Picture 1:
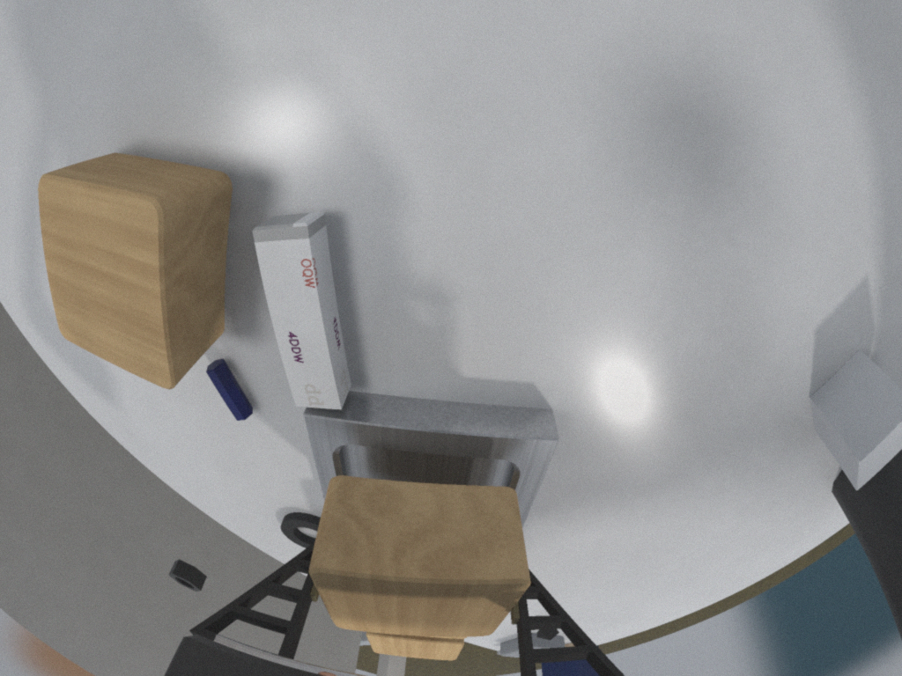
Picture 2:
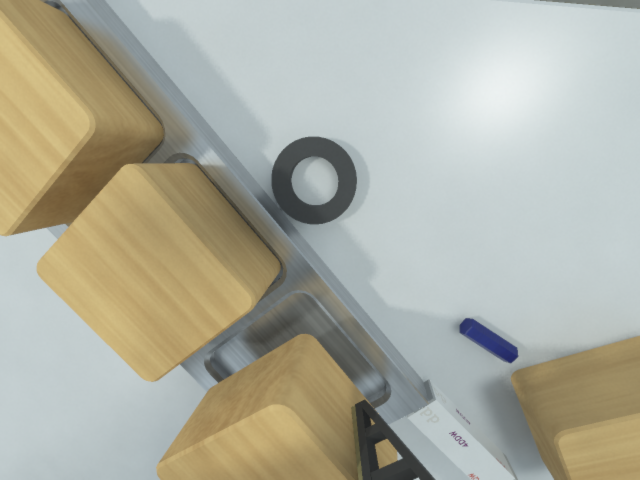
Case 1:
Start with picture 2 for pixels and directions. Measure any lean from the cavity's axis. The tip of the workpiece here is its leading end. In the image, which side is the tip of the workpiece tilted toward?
Right
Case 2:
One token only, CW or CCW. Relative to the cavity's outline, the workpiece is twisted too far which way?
CW
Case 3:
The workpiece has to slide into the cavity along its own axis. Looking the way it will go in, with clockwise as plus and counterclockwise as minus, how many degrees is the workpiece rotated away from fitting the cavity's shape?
+2°
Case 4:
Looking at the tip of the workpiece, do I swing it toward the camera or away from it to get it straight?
Away
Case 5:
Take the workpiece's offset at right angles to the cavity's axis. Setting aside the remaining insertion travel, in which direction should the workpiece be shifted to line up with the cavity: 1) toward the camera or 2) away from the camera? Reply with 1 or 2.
1
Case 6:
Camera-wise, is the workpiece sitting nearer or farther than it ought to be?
farther
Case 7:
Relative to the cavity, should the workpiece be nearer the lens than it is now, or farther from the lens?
Nearer
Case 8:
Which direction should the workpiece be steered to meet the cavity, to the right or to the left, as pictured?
It should be steered to the left.
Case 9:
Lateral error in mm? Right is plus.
6 mm
